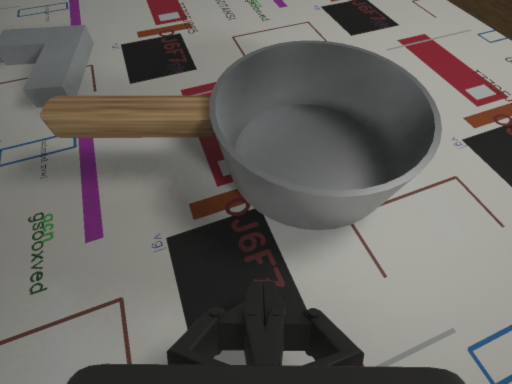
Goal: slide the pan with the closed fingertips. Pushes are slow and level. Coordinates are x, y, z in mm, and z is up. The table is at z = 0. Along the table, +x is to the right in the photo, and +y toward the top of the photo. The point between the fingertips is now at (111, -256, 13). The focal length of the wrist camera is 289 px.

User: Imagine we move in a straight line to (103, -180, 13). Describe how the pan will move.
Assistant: It slides, and turns clockwise by about 15° (seen from above).
